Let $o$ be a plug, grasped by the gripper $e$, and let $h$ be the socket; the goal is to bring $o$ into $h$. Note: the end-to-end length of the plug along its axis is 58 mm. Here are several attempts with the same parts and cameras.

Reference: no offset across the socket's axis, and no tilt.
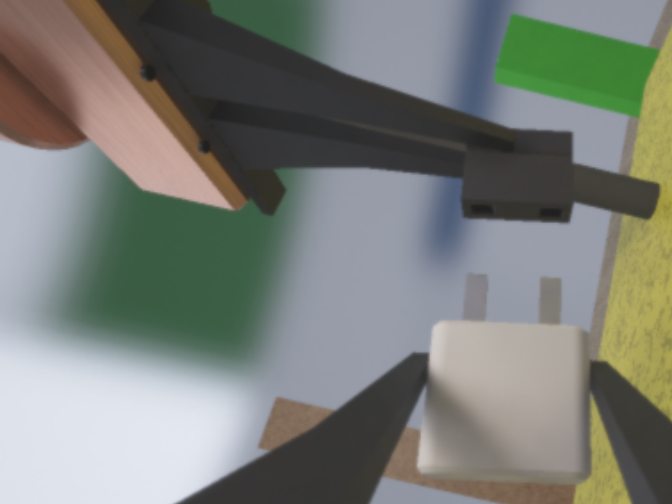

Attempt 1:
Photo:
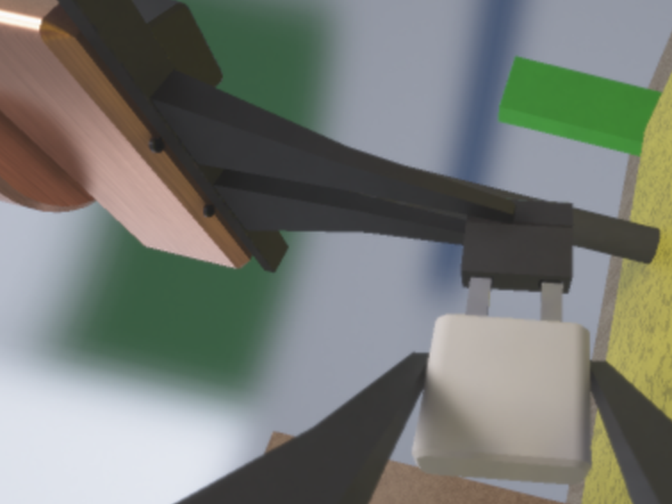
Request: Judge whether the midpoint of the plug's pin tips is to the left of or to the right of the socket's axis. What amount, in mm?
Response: 0 mm
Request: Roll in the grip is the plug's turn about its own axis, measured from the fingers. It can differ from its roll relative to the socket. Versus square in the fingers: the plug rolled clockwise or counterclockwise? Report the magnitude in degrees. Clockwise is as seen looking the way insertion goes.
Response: 0 deg
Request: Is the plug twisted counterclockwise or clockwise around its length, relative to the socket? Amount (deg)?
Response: 0 deg

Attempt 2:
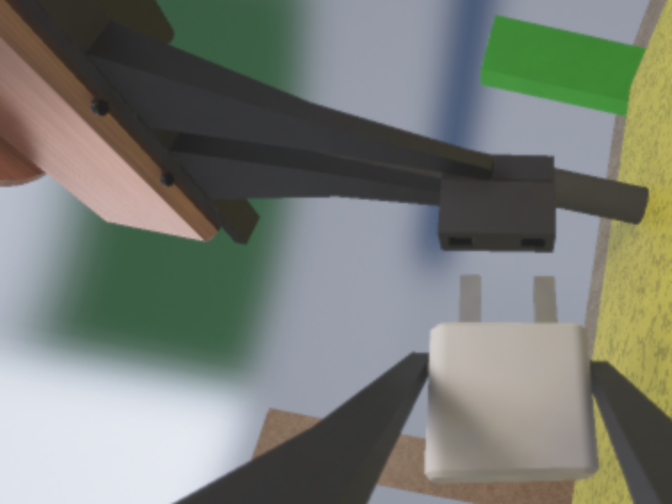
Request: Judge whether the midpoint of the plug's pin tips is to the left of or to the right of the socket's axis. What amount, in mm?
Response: 3 mm right
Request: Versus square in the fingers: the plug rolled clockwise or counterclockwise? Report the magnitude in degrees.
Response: 3 deg clockwise
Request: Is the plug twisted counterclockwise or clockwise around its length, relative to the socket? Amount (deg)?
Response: 3 deg clockwise

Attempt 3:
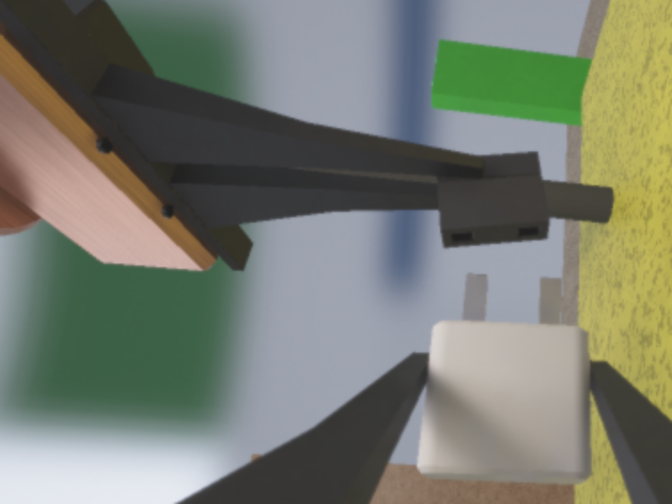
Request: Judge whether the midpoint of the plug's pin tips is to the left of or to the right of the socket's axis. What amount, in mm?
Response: 4 mm right
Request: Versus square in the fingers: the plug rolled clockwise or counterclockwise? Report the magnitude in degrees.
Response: 0 deg
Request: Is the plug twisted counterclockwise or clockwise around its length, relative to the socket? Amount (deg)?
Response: 0 deg

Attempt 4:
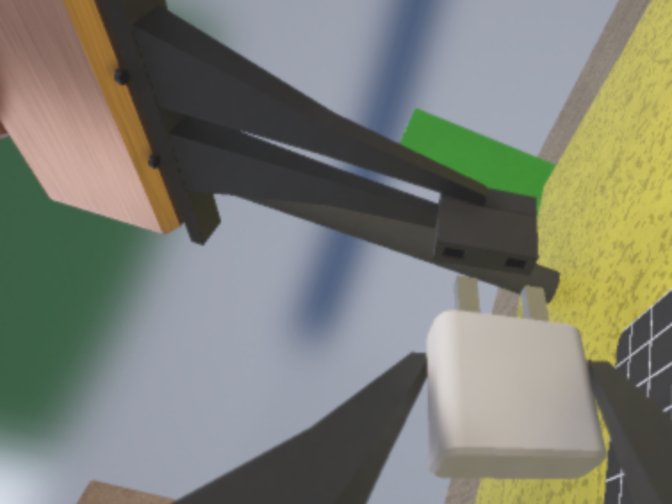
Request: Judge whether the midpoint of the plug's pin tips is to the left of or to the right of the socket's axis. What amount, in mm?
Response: 5 mm right
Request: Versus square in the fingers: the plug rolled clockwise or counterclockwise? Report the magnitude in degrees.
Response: 19 deg clockwise
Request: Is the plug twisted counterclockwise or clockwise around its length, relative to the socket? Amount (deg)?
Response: 6 deg clockwise

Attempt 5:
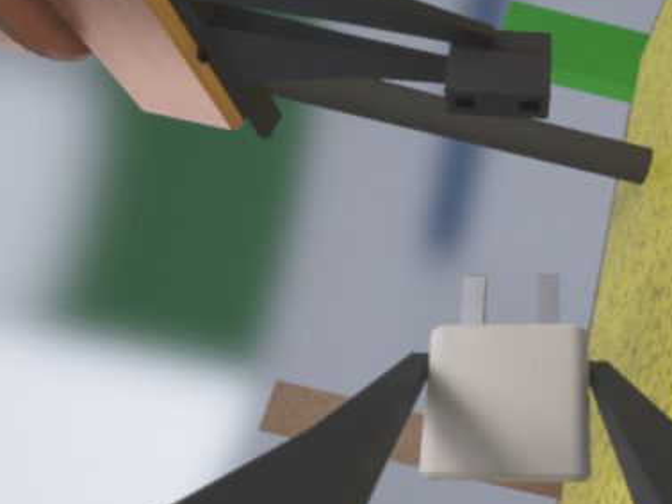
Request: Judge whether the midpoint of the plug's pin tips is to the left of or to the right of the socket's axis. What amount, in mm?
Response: 8 mm right
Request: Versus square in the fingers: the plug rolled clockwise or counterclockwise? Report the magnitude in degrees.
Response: 7 deg counterclockwise
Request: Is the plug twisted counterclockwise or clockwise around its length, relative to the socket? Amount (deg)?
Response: 7 deg counterclockwise

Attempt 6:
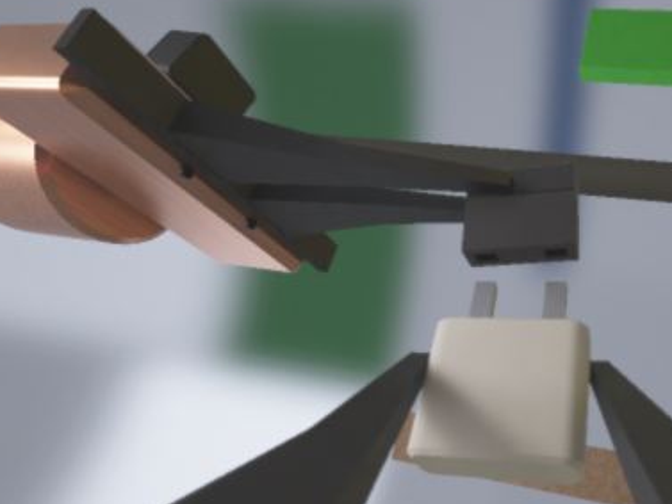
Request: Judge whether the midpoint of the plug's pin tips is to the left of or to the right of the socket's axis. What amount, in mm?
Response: 1 mm right
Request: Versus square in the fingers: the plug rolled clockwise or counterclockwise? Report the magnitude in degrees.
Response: 11 deg counterclockwise
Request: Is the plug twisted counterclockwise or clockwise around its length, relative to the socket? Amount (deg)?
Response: 3 deg clockwise

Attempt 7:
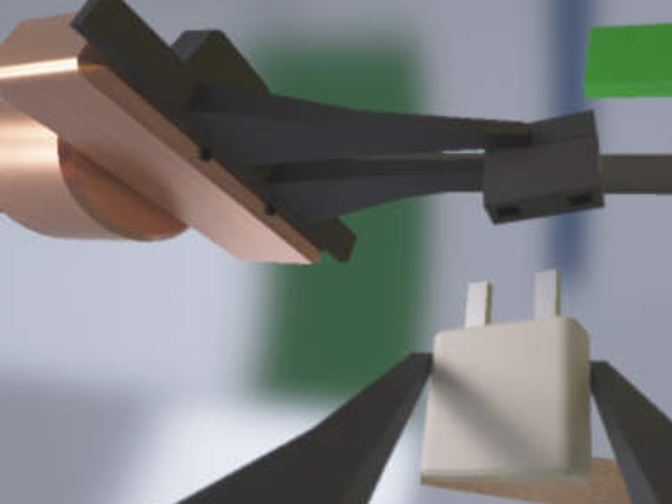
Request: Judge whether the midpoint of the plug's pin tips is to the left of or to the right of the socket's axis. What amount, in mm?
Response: 10 mm left
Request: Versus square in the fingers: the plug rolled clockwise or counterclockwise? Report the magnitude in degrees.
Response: 24 deg counterclockwise
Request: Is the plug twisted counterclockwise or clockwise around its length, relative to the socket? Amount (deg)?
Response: 8 deg counterclockwise
